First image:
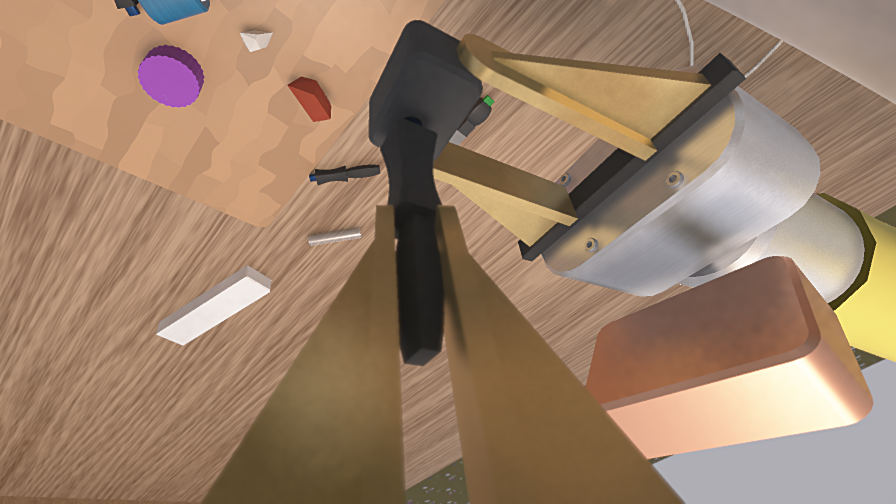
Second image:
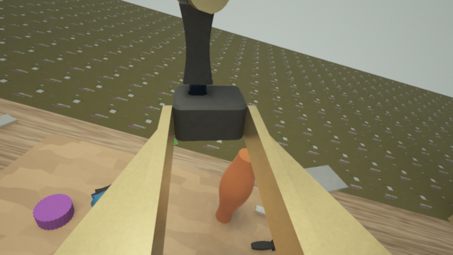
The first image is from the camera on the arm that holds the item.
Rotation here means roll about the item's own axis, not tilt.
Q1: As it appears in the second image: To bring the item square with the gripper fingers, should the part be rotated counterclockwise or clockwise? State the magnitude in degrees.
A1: 24 deg counterclockwise

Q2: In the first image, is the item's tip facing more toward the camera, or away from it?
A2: away

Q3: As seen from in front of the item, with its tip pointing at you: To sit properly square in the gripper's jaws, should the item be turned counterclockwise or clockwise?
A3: clockwise

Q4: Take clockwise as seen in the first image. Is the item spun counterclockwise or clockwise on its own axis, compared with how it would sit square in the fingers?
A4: clockwise
